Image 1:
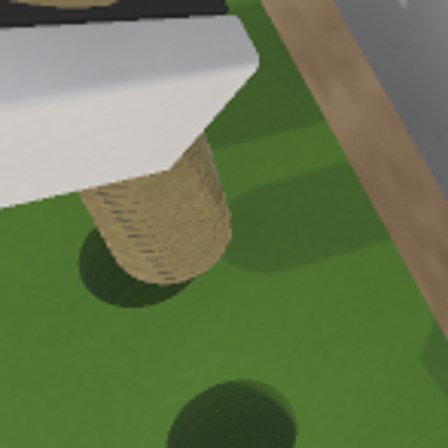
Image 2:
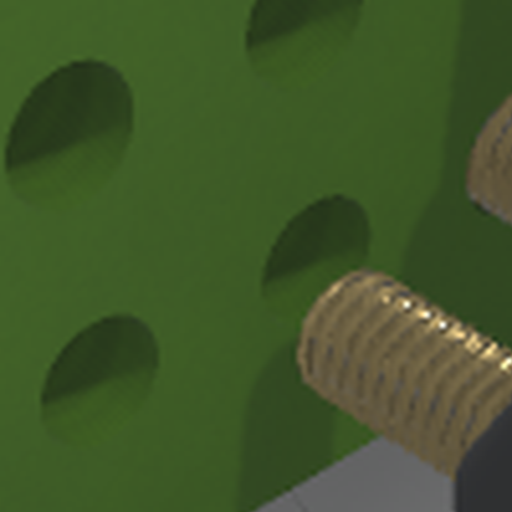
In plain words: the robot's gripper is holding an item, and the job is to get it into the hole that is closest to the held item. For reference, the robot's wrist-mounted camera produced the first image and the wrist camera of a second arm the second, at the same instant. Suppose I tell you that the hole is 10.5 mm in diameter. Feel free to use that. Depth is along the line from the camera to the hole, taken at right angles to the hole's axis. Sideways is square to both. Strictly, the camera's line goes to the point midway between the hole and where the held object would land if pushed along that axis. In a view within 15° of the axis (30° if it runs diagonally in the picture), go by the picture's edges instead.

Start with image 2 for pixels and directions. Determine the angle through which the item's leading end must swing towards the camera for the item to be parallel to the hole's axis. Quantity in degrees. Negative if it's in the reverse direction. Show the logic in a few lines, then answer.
If it were straight, the item would be seen about 53° from end-on
It's seen about 51° from end-on
Its tail end leans 53 - 51 = 2° closer to the camera, so its leading end points farther from the camera
So: 2
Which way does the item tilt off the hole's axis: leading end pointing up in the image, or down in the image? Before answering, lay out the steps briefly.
Leading end at [344, 329]
10 mm back along its center line: [437, 388]
If it were straight, that would be at [435, 394]
The difference has a component of 6.0 px up in the image
At about 14.27 px/mm, that's 6.0 / 14.27 = 0.4 mm
Its tail end leans asin(0.4 / 10) = 2° that way, so its leading end points down in the image
So: down
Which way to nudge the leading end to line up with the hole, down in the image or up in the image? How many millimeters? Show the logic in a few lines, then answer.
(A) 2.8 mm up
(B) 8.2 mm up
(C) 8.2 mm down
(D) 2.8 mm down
Leading end at [344, 329], hole at [316, 262]
Gap along the axis ≈ 4.7 mm
Pushed straight in, it lands at [302, 300]
Its miss has a component of 39.1 px down in the image
Scale that way ≈ 13.83 px/mm
Offset = 39.1 / 13.83 = 2.8 mm
So: A
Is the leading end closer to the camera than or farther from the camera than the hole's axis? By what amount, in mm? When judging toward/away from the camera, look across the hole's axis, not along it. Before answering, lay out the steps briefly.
Image 2: leading end at [344, 329], hole at [316, 262]
Image 1: leading end at [174, 235], hole at [143, 254]
Let g be the gap along the axis, d the offset away from image 2's camera, and s the offset downward in image 2
s ≈ 2.8 mm
In image 2 it looks 4.3 mm out along the axis: 0.78 g + 0.62 d - 0.01 s = 4.3
In image 1 it looks 2.7 mm across the axis (right is positive): 0.71 d + 0.71 s = 2.7
Solving: g = 4.8 mm, d = 1.0 mm
So: farther, 1.0 mm
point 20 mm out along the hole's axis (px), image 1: [113, 167]
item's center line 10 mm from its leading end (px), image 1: [156, 193]
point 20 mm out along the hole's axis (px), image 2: [501, 390]
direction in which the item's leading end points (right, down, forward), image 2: [-0.66, -0.54, 0.52]
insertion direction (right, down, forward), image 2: [-0.65, -0.58, 0.50]
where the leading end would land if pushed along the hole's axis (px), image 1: [179, 254]
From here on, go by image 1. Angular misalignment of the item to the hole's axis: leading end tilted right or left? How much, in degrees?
right, 3°
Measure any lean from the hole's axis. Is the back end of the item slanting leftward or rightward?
It slants leftward.
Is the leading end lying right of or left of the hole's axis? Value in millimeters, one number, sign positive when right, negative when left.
2.8
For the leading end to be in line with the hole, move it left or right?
left
